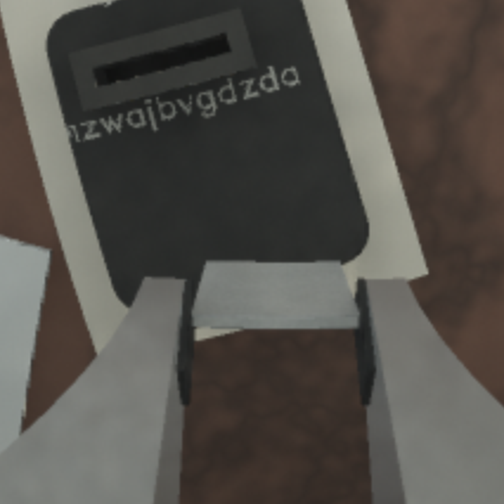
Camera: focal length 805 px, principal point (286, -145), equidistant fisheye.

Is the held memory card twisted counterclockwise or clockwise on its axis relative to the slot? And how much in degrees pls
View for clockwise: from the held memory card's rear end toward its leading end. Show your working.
Across its leading end, its midline runs from (206, 266) to (339, 266)
Matched to the slot, that would run from (209, 283) to (337, 249)
So it's rolled about 17° clockwise
Answer: 17° clockwise
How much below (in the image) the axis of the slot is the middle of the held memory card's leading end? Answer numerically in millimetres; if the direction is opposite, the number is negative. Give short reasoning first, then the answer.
Leading end at (273, 267), slot at (161, 60)
Gap along the axis ≈ 0.4 mm
Pushed straight in, it lands at (273, 266)
Its miss has a component of 205.8 px down in the image
Scale that way ≈ 5.4 px/mm
Offset = 205.8 / 5.4 = 38.1 mm
Answer: 38.1
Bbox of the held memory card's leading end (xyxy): [206, 260, 339, 272]
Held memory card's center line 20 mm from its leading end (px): (274, 299)
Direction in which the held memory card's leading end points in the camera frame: [-0.03, 0.24, 0.97]
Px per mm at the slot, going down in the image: 5.4
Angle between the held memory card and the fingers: 34°
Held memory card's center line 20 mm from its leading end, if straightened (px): (277, 295)
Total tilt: 2°
